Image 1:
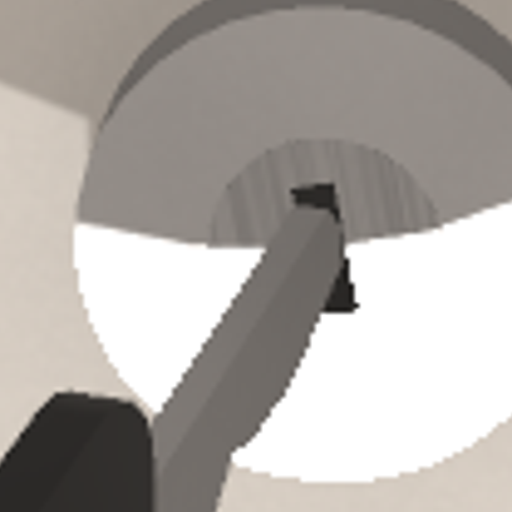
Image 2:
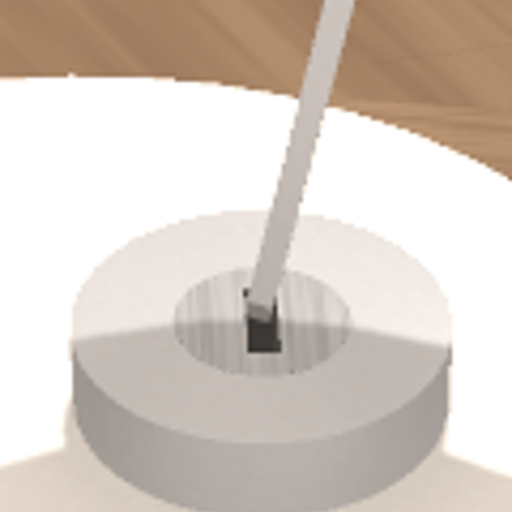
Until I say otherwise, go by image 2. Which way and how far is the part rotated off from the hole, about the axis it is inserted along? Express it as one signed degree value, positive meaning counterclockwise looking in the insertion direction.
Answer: -12.0°
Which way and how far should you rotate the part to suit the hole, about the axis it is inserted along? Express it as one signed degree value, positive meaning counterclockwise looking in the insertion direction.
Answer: +12.0°
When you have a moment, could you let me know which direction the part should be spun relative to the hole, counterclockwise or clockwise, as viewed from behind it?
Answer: Counterclockwise
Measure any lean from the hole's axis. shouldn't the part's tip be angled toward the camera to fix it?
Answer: no
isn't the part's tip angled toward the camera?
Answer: yes
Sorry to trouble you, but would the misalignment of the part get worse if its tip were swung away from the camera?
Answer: No
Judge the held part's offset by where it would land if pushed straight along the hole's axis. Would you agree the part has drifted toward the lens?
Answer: Yes
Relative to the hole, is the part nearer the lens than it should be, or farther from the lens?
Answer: Nearer
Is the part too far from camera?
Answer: No
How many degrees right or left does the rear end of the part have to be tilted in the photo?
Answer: 12.3° left.
